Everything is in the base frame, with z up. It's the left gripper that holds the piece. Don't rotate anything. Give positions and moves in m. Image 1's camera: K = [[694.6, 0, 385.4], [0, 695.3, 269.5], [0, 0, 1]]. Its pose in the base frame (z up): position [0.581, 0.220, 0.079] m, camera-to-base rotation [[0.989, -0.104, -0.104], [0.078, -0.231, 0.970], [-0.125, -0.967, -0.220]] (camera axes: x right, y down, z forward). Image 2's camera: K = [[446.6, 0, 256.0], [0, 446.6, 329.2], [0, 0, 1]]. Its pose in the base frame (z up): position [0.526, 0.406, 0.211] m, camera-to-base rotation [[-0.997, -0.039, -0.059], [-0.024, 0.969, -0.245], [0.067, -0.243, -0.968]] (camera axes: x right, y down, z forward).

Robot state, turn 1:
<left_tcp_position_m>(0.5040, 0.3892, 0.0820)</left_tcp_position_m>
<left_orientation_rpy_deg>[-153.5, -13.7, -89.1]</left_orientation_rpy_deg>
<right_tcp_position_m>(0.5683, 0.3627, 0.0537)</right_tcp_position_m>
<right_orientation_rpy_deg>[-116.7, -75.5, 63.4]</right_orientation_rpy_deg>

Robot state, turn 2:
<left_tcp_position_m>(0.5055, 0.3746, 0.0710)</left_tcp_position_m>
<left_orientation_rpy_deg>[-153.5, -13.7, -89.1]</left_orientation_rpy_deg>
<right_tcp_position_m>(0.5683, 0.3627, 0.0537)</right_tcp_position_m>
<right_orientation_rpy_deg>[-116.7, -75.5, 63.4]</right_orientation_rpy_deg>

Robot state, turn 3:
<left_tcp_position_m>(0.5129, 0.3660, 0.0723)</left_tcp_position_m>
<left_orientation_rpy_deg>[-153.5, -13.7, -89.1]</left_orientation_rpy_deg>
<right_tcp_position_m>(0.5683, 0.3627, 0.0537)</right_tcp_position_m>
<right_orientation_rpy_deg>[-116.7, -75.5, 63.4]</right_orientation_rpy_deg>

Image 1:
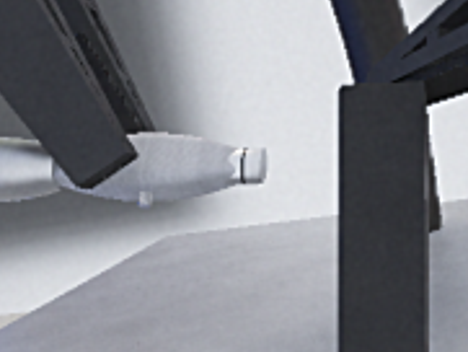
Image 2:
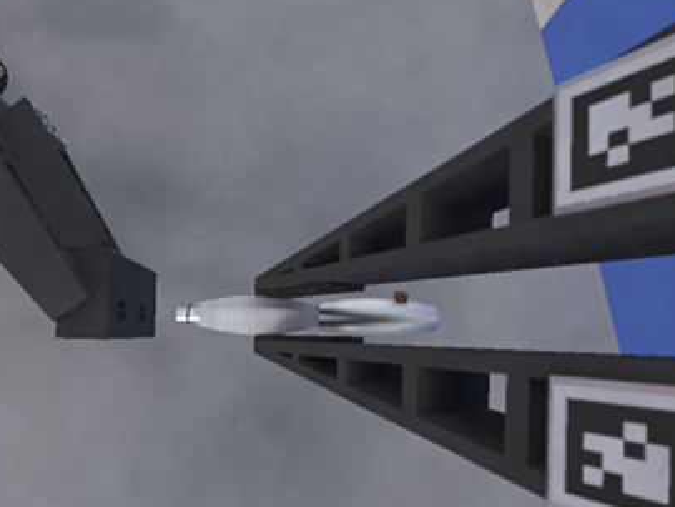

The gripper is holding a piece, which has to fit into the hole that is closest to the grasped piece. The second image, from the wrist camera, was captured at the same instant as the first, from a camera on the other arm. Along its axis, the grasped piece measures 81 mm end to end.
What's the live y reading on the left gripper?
0.3660 m
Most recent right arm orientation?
[-116.7, -75.5, 63.4]
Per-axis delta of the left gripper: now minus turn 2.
(0.0074, -0.0086, 0.0013)
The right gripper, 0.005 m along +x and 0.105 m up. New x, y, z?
(0.5733, 0.3627, 0.1587)
